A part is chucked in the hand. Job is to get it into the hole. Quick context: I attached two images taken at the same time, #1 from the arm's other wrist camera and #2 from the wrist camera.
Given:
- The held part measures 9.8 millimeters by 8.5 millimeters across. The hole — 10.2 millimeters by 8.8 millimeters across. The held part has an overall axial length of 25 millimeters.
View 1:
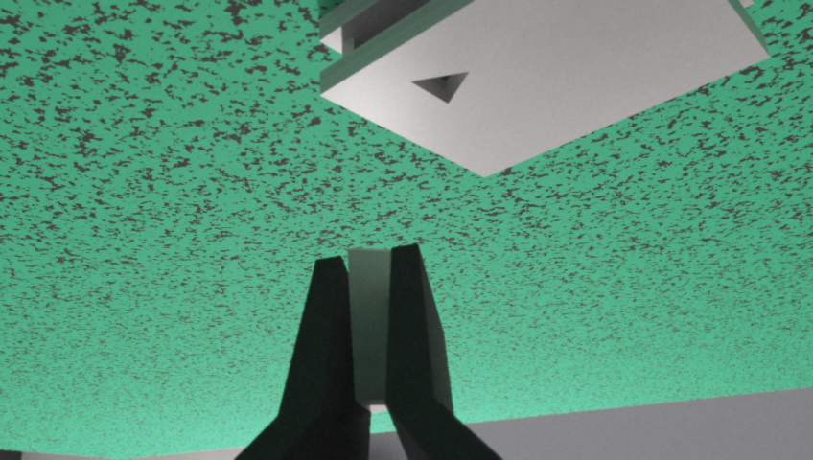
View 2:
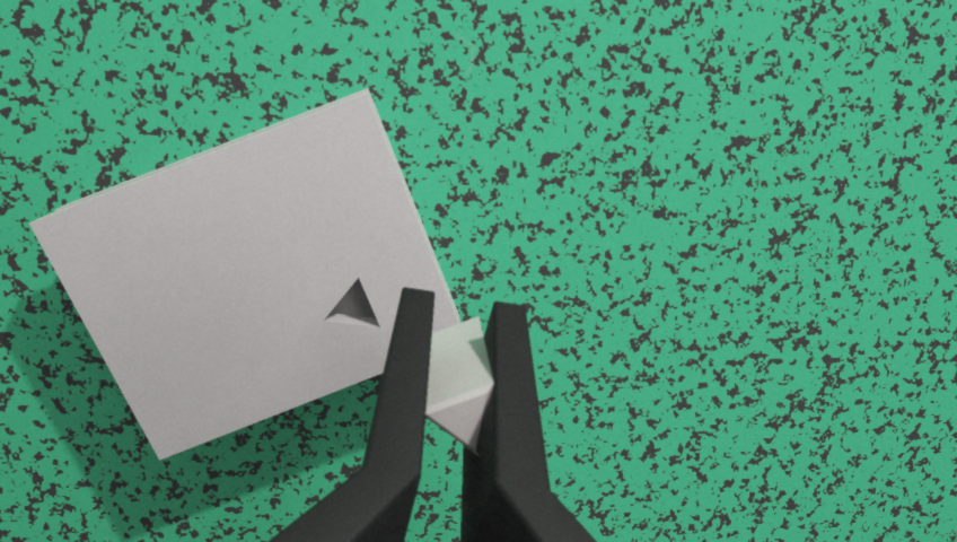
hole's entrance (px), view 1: (442, 86)
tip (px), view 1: (371, 253)
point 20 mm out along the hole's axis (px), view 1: (451, 192)
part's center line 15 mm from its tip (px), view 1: (377, 341)
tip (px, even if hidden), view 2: (453, 342)
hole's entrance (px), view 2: (354, 308)
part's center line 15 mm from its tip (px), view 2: (458, 383)
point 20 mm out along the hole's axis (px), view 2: (350, 348)
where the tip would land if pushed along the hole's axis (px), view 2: (441, 291)
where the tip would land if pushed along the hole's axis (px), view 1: (366, 115)
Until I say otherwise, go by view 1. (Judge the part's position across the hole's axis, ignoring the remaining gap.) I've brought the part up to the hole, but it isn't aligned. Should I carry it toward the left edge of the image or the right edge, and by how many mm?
The right edge, 14 mm
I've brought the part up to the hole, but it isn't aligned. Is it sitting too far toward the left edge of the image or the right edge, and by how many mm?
The left edge, 14 mm
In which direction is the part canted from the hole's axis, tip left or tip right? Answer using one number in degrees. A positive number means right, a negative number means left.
-2
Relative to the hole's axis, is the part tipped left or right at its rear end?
right
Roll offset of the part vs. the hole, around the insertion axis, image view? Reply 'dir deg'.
cw 31
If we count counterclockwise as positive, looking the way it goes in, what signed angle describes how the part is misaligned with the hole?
-31°
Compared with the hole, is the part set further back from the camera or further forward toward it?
Further back
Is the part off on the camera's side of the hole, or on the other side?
the other side
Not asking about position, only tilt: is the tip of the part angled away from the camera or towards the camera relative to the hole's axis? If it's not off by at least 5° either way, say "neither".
neither
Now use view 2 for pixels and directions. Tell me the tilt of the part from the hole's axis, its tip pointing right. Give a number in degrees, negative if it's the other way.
2
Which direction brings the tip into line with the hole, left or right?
left
